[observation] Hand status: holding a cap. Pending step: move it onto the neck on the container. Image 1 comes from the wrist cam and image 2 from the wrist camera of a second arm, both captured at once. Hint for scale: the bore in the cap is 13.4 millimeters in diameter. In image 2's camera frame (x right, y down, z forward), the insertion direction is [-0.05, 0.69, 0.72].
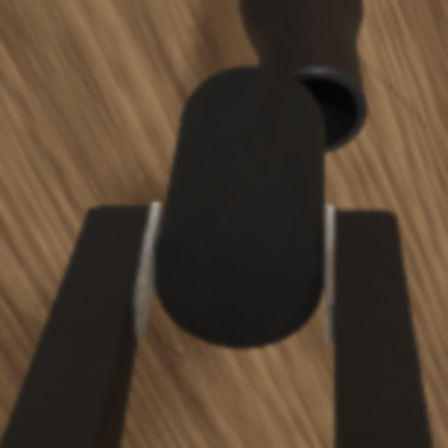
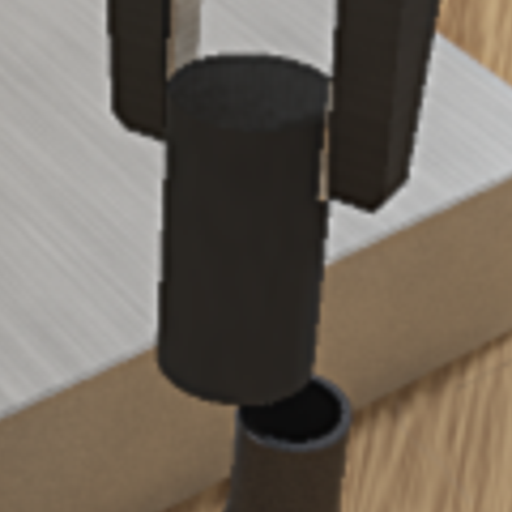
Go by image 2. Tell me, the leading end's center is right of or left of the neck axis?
Left
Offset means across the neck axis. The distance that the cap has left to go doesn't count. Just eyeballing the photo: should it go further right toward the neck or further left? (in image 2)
It should go further right.
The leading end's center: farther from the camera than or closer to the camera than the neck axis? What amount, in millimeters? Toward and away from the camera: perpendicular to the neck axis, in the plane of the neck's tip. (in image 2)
3 mm farther
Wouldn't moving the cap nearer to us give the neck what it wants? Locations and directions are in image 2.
Yes
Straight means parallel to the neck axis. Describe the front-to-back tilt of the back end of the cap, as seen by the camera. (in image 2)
Leaning away from the camera
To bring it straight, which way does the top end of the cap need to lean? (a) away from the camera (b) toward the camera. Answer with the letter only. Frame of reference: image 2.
b
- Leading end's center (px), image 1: (252, 130)
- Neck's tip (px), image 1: (315, 113)
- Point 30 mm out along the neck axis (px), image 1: (337, 289)
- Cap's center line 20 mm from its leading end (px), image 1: (243, 222)
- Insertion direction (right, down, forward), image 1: [-0.02, -0.58, 0.81]
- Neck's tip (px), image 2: (294, 408)
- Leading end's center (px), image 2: (235, 361)
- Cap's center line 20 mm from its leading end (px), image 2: (247, 188)
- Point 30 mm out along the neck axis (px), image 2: (319, 174)
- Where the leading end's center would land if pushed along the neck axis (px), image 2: (233, 381)
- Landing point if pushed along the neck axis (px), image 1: (251, 115)
